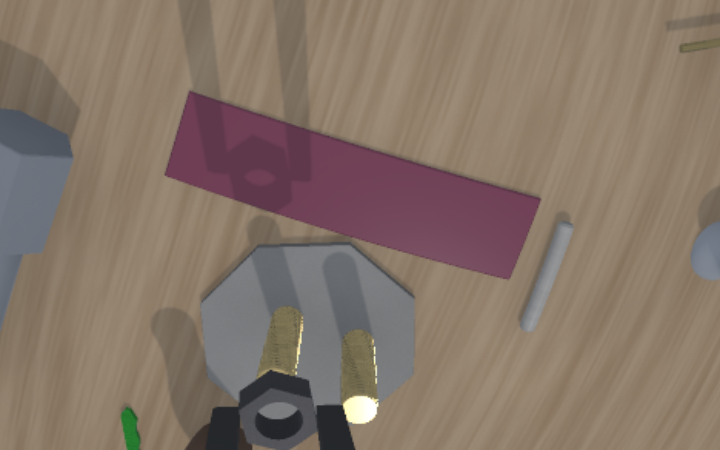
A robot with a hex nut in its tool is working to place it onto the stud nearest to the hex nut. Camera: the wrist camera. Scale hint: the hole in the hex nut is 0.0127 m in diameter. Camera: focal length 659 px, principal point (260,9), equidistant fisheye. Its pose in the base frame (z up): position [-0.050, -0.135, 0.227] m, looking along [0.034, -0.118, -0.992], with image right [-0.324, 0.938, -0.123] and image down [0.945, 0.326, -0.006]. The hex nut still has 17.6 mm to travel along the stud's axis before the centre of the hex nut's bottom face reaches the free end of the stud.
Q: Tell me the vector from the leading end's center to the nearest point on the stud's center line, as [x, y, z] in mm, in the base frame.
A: [5.6, -0.8, 0.0]
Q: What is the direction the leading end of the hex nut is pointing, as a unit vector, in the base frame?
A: [0.06, -0.13, -0.99]
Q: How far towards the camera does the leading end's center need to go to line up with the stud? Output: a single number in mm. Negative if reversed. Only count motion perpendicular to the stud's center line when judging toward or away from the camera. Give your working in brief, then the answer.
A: Leading end at (277,401), stud at (274,383)
Gap along the axis ≈ 17.6 mm
Pushed straight on, it lands at (283,370)
Its miss has a component of 14.6 px nearer to the camera
Scale that way ≈ 2.69 px/mm
Offset = 14.6 / 2.69 = 5.4 mm
Answer: -5.4
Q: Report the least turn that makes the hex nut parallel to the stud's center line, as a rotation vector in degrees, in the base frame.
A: [7, 3, 0]
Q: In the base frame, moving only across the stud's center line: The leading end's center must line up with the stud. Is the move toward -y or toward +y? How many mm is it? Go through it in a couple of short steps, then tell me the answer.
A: Move to the right ≈ -1.8 mm, along [-0.18, 0.98, 0.00]
Move further from the camera ≈ 5.4 mm, along [0.98, 0.18, 0.00]
y: -1.8 × 0.98 + 5.4 × 0.18 = -0.8 mm
Answer: -y, 0.8 mm
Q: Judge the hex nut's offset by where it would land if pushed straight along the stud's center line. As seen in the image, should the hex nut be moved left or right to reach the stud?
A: Left
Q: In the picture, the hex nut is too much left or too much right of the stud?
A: Too much right
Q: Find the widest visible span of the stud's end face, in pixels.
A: 38 px
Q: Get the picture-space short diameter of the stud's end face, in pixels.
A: 30 px
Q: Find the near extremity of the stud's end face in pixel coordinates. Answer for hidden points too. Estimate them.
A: (277,368)
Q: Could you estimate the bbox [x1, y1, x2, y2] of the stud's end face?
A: [255, 368, 293, 398]
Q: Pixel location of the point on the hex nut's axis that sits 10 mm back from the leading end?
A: (278,420)
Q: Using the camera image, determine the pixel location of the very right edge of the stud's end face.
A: (293,386)
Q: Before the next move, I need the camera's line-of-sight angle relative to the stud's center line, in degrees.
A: 33 deg
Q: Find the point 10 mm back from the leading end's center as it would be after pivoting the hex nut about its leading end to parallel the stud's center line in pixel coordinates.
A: (273,421)
